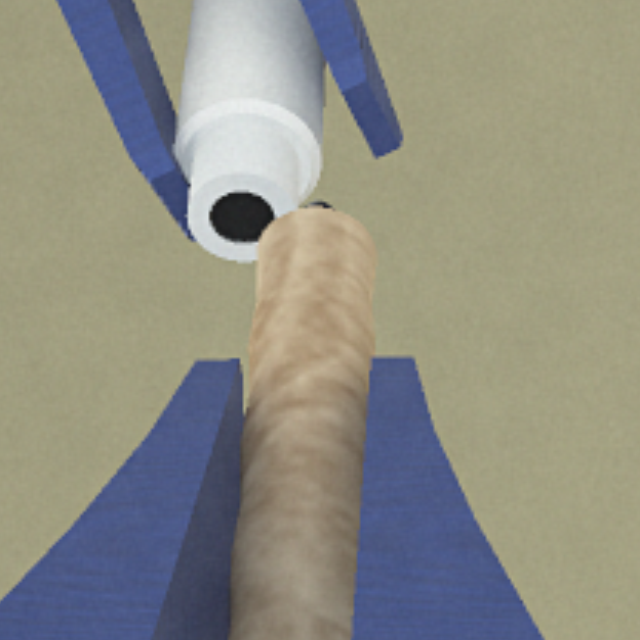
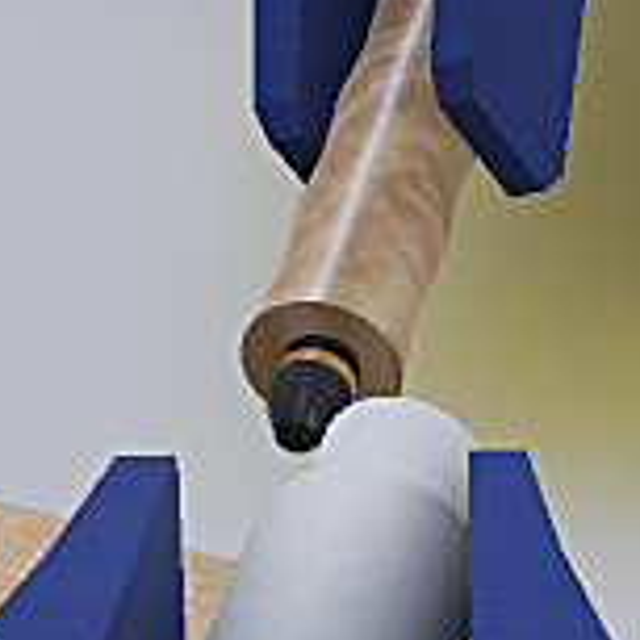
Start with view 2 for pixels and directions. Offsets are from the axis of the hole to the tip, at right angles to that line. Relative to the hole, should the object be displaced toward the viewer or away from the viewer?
Toward the viewer
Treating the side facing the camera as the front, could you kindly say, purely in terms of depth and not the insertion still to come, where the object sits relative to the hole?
Behind it
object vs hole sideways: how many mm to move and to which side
5 mm, right
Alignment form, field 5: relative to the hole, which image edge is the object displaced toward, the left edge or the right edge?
Left edge
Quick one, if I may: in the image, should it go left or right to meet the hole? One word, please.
right
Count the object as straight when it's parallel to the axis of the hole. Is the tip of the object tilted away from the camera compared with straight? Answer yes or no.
yes
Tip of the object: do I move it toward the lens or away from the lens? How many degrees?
Toward the lens, 2°
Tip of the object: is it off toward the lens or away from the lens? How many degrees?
Away from the lens, 2°
